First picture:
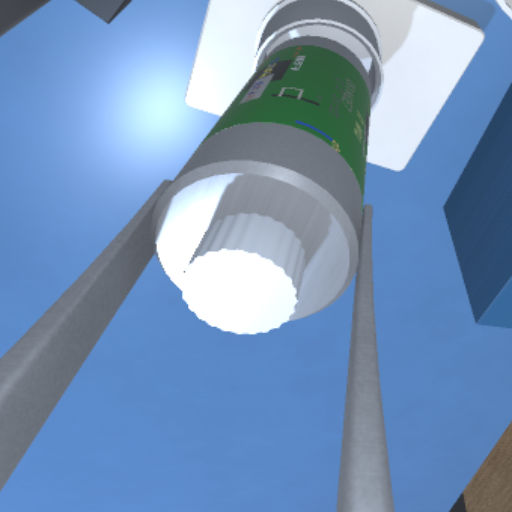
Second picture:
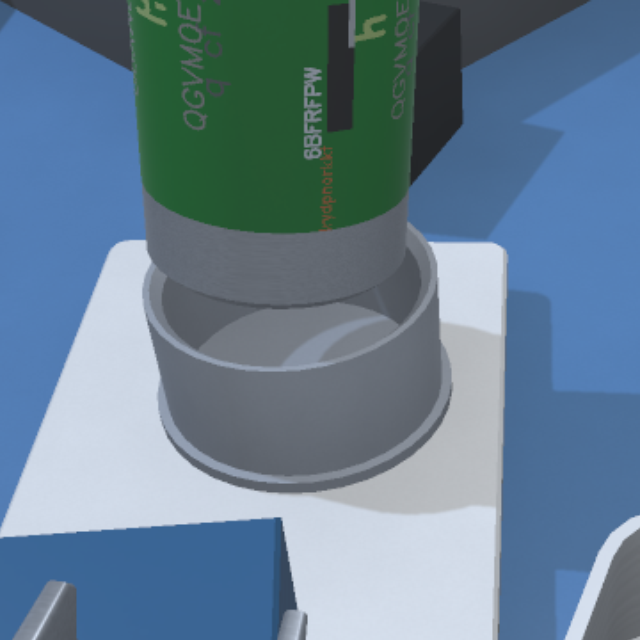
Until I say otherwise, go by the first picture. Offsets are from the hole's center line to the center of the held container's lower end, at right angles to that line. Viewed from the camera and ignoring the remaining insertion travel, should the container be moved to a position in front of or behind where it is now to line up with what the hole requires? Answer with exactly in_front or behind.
in_front
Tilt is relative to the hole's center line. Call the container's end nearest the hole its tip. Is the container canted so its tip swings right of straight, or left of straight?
Right
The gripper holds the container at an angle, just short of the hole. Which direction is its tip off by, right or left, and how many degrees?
Right, 7 degrees
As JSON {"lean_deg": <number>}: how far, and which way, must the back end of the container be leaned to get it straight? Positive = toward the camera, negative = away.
{"lean_deg": -8}
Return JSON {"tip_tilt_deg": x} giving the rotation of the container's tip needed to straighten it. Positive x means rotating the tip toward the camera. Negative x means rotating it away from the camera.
{"tip_tilt_deg": 8}
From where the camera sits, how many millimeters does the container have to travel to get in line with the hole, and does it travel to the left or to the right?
1.6 mm, to the right
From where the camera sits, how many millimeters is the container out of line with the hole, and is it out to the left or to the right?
1.6 mm, to the left
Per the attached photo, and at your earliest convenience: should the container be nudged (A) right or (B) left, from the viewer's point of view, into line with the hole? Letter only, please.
A
